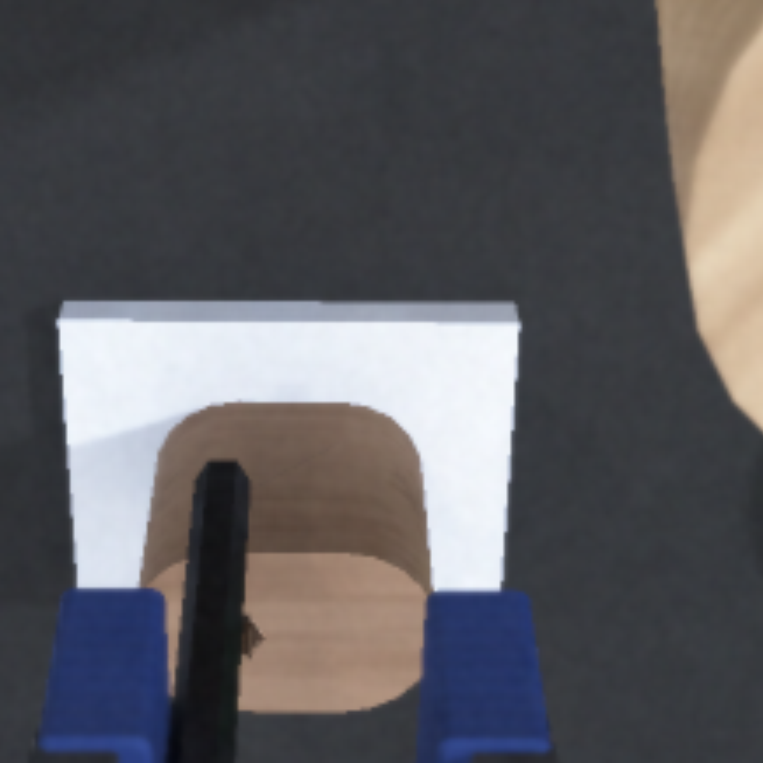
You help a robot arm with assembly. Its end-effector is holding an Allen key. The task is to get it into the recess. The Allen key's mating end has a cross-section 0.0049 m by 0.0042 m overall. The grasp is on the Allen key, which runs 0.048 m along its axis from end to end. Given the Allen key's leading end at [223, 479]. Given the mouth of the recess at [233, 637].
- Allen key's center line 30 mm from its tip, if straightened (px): [205, 683]
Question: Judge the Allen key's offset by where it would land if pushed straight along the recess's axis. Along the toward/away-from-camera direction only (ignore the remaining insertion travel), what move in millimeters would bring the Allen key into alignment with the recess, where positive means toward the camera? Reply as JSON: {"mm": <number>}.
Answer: {"mm": -20.9}
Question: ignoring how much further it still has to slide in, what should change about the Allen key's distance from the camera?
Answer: make it farther
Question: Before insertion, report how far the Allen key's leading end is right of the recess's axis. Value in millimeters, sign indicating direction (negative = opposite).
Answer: -2.0
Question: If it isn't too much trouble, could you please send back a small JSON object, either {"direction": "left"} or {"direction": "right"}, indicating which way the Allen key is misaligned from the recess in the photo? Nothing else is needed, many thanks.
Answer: {"direction": "left"}
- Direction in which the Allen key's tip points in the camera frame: [0.00, -0.57, 0.82]
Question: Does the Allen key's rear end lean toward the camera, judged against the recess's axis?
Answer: No
